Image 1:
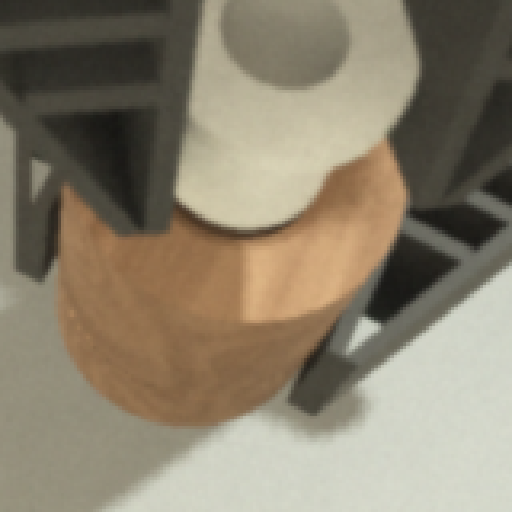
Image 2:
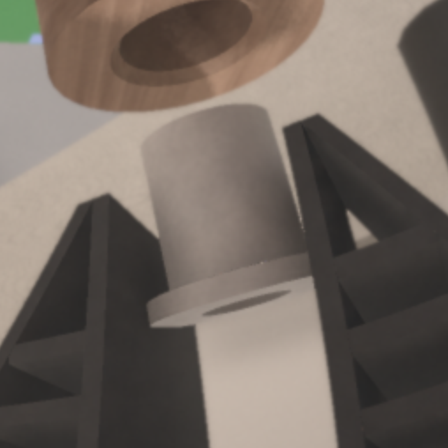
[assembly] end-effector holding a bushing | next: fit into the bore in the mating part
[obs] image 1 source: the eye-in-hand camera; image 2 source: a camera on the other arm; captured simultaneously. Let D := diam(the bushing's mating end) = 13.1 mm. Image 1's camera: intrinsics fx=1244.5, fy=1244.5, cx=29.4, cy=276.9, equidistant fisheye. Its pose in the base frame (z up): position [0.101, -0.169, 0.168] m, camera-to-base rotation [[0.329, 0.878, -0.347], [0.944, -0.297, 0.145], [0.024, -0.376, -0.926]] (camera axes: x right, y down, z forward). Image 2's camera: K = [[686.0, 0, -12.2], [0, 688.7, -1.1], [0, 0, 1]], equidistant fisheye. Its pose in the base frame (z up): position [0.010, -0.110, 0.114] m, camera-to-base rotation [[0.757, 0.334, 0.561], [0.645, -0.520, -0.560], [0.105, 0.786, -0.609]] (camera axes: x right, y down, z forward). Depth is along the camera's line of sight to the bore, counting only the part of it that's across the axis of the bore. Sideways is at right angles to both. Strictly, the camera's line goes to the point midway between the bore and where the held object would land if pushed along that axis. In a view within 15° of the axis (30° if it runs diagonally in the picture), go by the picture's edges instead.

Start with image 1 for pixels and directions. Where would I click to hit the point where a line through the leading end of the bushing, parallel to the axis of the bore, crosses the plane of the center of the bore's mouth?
x=226, y=190
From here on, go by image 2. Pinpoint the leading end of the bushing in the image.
x=205, y=135
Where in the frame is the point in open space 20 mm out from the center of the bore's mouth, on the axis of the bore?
x=243, y=243
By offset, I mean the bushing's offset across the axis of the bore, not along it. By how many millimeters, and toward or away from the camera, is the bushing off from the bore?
3 mm away from the camera.
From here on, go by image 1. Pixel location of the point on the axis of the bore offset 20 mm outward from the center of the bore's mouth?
x=286, y=28
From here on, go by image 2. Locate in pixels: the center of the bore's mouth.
x=189, y=46
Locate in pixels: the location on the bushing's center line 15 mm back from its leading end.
x=242, y=284
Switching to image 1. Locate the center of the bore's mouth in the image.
x=240, y=155
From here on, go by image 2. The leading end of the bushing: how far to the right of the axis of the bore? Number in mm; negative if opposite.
-1
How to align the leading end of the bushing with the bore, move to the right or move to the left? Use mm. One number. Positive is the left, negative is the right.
-1
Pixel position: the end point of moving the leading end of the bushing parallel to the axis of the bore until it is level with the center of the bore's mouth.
x=185, y=63
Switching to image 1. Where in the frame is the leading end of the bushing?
x=242, y=147
